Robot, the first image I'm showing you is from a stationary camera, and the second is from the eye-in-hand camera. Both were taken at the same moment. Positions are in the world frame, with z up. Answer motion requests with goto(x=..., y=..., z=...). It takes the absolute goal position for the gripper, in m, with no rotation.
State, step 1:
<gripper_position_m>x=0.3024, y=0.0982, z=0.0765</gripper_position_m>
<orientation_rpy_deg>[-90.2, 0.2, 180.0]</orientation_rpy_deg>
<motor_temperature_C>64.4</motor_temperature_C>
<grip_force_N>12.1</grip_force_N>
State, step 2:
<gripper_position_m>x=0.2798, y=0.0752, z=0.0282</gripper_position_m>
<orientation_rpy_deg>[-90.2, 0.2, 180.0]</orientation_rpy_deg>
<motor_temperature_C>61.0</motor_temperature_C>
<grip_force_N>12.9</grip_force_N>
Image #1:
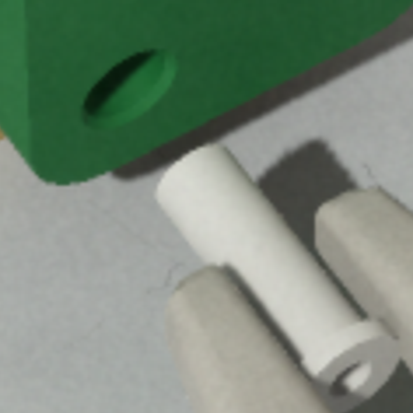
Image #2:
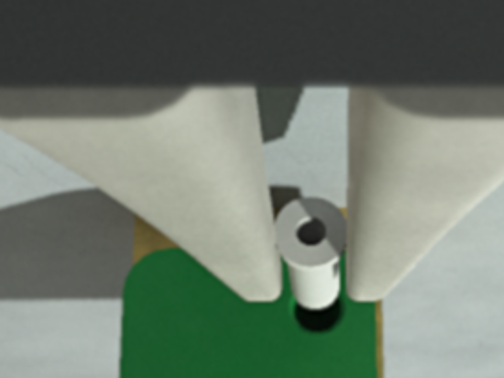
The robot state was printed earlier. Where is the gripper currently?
x=0.2798, y=0.0752, z=0.0282

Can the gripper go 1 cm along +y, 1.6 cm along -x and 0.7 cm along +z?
goto(x=0.2638, y=0.0852, z=0.0352)

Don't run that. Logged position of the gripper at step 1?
x=0.3024, y=0.0982, z=0.0765
